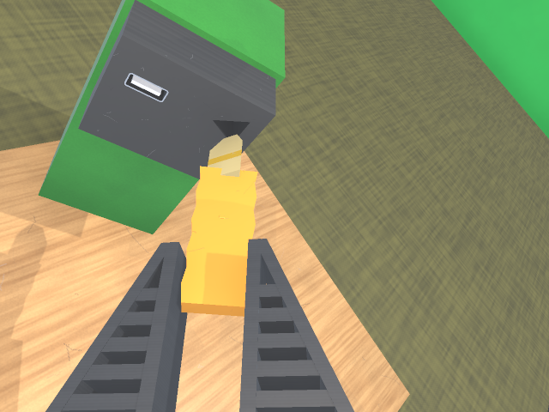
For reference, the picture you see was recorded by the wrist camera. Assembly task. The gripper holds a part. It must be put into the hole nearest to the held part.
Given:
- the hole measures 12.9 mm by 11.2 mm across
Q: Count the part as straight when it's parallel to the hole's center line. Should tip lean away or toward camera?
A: toward
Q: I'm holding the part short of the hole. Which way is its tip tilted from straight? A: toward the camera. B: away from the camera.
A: B
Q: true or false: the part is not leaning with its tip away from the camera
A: false
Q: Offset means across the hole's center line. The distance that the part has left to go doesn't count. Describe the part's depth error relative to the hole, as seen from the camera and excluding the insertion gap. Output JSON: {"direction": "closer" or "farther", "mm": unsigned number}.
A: {"direction": "farther", "mm": 2}
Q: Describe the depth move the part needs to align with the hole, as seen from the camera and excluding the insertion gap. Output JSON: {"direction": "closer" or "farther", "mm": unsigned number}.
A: {"direction": "closer", "mm": 2}
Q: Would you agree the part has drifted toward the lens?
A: No
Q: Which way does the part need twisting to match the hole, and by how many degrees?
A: Clockwise, 27°
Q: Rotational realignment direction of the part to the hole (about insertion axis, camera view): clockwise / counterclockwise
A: clockwise
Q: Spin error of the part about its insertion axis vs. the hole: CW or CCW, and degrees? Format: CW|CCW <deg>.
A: CCW 27
